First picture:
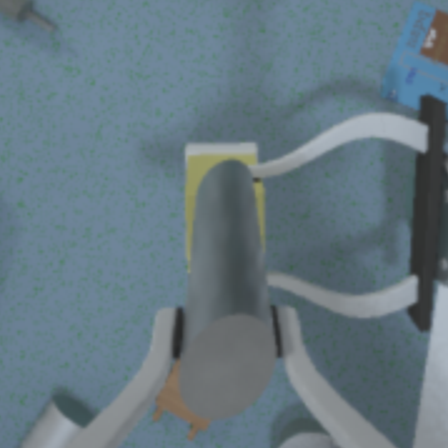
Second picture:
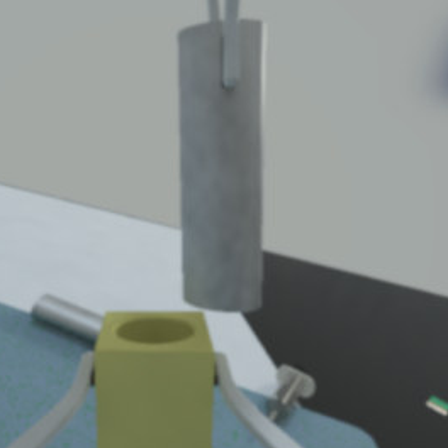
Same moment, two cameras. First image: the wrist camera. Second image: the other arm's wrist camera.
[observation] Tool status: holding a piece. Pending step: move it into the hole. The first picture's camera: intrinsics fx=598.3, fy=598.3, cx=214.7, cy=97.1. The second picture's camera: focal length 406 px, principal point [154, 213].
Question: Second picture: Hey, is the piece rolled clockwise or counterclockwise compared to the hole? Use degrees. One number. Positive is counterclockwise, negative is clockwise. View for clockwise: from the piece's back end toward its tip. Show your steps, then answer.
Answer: Across its tip, its midline runs from [184, 295] to [260, 306]
Matched to the hole, that would run from [181, 301] to [259, 299]
So it's rolled about 24° clockwise
=> -24
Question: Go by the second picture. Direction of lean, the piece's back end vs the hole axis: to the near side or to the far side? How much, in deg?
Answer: far side, 1°
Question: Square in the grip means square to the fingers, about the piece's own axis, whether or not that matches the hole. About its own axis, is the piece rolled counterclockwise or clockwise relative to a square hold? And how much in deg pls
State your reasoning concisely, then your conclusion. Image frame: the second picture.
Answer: Across its tip, its midline runs from [184, 295] to [260, 306]
Square in the fingers, that would run from [181, 301] to [259, 299]
So it's rolled about 24° clockwise
=> clockwise, 24°
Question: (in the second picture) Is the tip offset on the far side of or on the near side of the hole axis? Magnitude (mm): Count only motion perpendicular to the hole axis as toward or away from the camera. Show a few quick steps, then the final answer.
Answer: The second picture: tip at [220, 300], hole at [154, 328]
The first picture: tip at [224, 193], hole at [225, 240]
Let g be the gap along the axis, d the offset away from the second picture's camera, and s the offset to the right in the second picture
s ≈ 27.0 mm
In the second picture it looks 11.0 mm out along the axis: 0.89 g + 0.45 d - 0.04 s = 11.0
In the first picture it looks 0.8 mm across the axis (right is positive): -0.99 d + 0.14 s = 0.8
Solving: g = 12.1 mm, d = 3.0 mm
=> far side, 3.0 mm
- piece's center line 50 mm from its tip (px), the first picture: [225, 255]
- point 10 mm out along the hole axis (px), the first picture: [226, 250]
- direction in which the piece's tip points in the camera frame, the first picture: [0.01, -0.26, 0.97]
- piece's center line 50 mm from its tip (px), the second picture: [220, 179]
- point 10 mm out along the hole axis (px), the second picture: [154, 305]
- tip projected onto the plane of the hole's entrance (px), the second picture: [219, 328]
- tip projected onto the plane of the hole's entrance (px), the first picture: [223, 183]
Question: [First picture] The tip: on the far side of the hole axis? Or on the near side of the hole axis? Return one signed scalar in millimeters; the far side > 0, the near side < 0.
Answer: -27.1
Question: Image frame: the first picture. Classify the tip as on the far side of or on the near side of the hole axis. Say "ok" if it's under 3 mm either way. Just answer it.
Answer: near side
